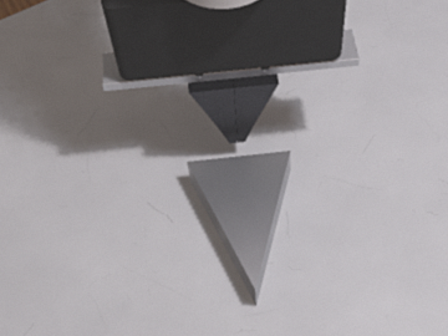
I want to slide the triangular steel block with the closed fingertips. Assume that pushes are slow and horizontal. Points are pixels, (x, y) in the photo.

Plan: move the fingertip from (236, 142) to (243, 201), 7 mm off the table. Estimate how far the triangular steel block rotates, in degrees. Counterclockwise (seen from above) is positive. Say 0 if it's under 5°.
0
